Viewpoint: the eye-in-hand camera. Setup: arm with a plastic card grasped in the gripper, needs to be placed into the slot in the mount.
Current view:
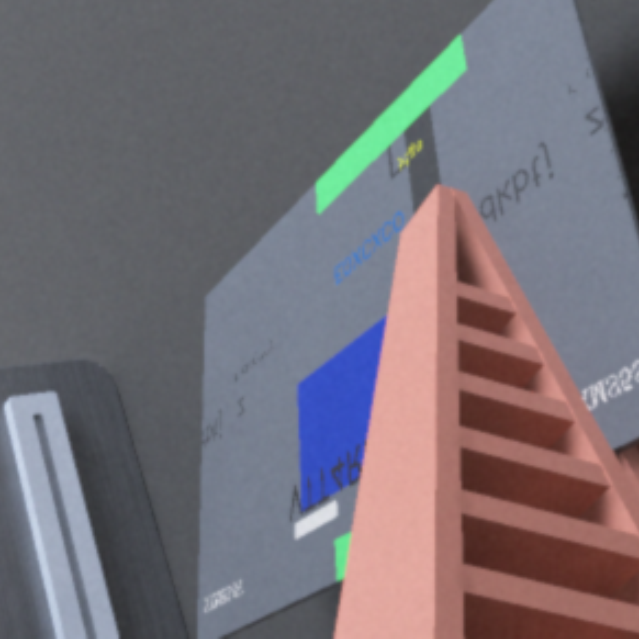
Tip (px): (203, 455)
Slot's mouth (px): (72, 557)
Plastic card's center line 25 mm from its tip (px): (285, 391)
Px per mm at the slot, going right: 5.1
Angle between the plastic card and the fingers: 74°
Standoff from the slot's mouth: 51.3 mm
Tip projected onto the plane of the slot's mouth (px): (84, 550)
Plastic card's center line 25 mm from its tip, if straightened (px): (284, 390)
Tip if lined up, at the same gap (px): (189, 463)
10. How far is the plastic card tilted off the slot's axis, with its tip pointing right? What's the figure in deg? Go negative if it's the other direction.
0
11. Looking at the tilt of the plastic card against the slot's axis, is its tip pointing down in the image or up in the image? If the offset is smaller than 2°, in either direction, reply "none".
none
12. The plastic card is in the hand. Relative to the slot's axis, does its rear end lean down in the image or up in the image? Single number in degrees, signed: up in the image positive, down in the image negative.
0
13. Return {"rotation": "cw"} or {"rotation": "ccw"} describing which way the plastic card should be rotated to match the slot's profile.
{"rotation": "ccw"}
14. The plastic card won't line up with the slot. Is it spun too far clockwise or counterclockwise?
It's spun 21° too far clockwise.
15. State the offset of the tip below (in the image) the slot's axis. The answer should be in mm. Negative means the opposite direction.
-1.5
